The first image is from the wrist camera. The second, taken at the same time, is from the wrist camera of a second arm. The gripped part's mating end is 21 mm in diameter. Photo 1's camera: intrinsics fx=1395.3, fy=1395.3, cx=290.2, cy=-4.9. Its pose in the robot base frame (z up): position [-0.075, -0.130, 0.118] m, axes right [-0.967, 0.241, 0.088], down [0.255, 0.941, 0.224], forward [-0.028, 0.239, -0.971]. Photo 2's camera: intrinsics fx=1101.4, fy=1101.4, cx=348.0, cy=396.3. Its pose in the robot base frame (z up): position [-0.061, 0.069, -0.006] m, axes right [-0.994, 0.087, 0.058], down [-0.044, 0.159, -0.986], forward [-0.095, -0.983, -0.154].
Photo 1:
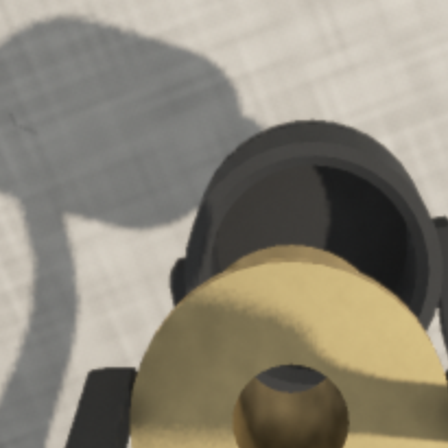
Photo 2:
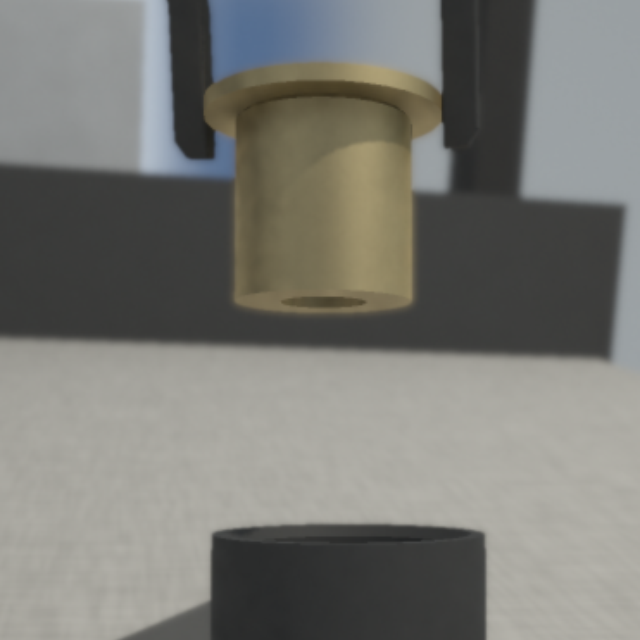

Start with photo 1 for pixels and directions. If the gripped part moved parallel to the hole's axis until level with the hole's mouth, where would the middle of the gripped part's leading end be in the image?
(291, 282)
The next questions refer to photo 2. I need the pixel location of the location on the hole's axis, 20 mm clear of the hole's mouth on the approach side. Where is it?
(348, 363)
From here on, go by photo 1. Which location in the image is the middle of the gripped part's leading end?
(291, 344)
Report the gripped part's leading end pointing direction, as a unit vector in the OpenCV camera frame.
[0.00, -0.04, 1.00]
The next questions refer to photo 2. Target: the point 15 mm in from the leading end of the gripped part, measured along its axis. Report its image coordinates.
(323, 176)
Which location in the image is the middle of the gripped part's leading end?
(323, 302)
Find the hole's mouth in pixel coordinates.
(348, 532)
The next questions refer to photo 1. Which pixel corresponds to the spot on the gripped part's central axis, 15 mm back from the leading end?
(290, 390)
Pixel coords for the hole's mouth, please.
(313, 270)
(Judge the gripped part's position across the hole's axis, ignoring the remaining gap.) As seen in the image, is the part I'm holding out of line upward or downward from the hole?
downward
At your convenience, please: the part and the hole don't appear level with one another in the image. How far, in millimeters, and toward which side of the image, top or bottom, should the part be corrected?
Toward the top, 1.4 mm
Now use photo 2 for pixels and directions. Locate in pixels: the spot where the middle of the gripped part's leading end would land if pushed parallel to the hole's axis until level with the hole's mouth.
(323, 533)
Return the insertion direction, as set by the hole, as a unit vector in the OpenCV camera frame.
[0.00, 1.00, -0.05]
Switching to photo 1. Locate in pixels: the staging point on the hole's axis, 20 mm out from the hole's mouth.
(316, 313)
